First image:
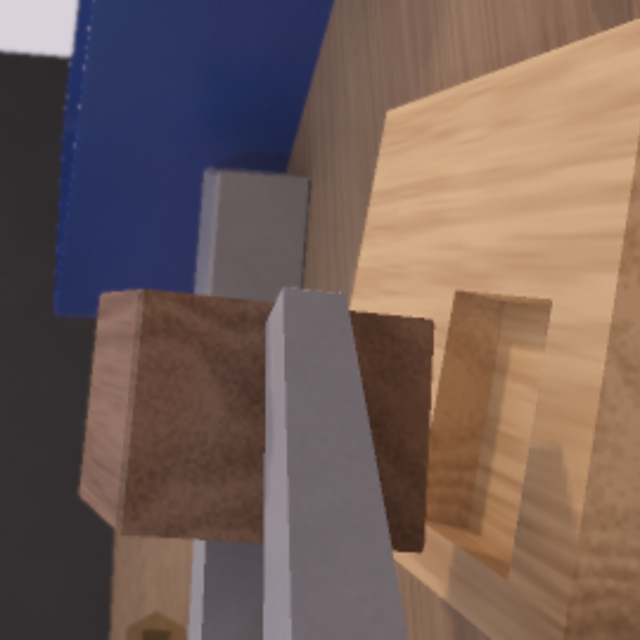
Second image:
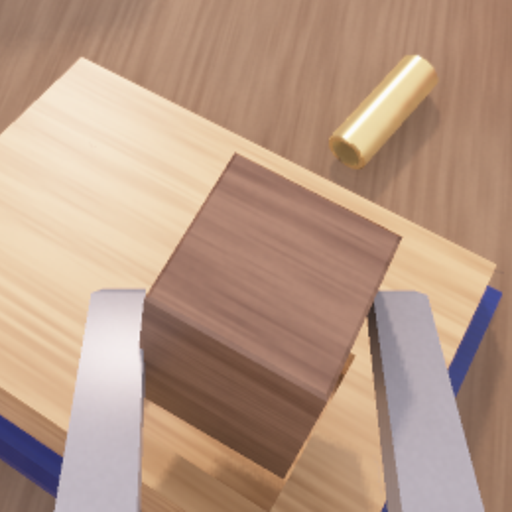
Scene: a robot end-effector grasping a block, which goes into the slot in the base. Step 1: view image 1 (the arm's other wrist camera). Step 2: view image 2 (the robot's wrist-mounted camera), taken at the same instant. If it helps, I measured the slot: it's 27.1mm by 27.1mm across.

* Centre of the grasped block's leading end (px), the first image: (386, 424)
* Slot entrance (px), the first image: (478, 417)
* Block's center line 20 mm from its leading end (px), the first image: (204, 408)
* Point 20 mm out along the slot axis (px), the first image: (302, 379)
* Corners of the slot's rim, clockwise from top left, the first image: (455, 289), (552, 299), (507, 581), (415, 517)
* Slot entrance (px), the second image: (231, 379)
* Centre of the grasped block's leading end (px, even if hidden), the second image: (244, 363)
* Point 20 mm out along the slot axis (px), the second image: (244, 304)
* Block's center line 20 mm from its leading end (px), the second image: (265, 302)
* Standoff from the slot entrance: 1.08 cm
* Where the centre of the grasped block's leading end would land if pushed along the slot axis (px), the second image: (237, 401)
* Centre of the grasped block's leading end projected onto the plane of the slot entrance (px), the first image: (482, 444)
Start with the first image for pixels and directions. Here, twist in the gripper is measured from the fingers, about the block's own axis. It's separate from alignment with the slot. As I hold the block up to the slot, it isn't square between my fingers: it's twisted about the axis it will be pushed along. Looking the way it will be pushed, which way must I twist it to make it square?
Counterclockwise
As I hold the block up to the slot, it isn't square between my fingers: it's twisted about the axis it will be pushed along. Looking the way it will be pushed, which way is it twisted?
Clockwise
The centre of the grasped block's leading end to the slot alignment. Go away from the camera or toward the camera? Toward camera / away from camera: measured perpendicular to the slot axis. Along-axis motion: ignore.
Away
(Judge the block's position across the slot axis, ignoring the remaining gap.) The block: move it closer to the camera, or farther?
Farther
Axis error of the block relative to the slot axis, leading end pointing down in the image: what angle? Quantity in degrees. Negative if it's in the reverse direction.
-7
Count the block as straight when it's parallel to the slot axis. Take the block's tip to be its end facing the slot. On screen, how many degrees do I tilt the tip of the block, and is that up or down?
7°, down
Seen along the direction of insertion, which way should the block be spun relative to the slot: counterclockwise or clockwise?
It should be spun clockwise.
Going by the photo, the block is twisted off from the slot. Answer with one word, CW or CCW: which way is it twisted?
CCW
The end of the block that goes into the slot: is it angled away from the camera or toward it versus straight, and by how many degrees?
Away from the camera, 5°
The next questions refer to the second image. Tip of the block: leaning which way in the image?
Left
